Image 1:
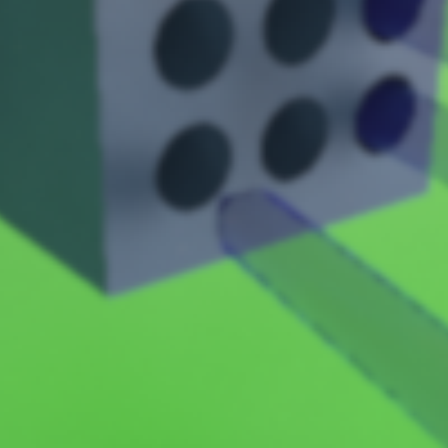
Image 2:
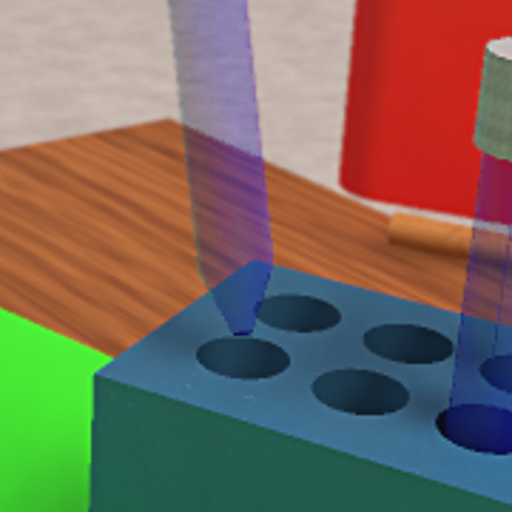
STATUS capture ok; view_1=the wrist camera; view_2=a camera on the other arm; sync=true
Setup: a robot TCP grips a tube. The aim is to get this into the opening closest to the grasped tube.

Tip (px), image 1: (226,204)
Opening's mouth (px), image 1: (194,167)
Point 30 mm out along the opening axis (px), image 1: (315,239)
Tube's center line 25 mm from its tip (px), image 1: (293,259)
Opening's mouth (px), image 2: (243,357)
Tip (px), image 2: (242,333)
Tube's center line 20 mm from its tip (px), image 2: (229,209)
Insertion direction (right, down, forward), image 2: [-0.06, 0.93, 0.37]
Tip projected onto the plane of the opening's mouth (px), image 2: (240,370)
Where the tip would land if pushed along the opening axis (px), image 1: (202,189)
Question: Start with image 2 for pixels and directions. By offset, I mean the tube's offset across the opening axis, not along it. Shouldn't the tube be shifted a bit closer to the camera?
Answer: No
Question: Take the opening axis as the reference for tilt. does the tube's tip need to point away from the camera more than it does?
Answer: yes
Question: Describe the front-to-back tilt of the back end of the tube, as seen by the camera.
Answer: Leaning away from the camera
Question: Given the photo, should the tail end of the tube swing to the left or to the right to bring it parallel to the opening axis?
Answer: Right
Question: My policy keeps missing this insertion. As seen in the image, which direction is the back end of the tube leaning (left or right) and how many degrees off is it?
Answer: Left, 10 degrees
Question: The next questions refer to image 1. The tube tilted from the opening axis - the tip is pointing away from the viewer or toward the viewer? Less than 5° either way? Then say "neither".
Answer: Away
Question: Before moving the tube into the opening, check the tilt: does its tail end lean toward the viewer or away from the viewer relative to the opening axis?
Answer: Toward
